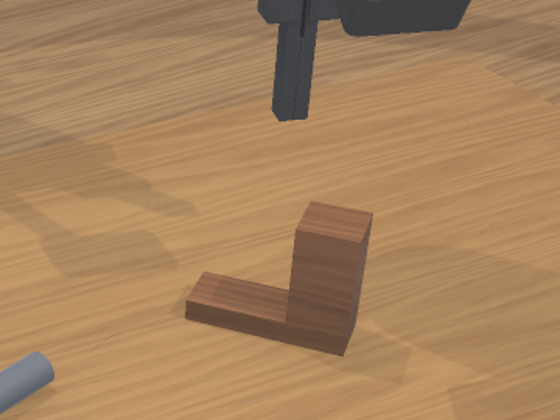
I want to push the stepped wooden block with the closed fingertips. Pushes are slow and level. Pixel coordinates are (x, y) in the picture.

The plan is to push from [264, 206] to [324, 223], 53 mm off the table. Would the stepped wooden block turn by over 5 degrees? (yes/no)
yes
